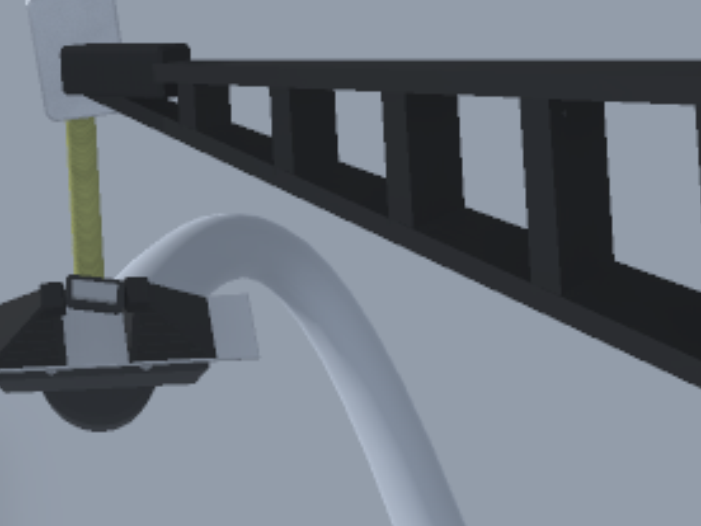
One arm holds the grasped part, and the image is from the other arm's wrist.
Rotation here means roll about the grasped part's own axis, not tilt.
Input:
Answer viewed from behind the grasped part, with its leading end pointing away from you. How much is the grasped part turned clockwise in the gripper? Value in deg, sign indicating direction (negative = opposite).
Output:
-10
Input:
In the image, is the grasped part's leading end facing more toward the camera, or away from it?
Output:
toward
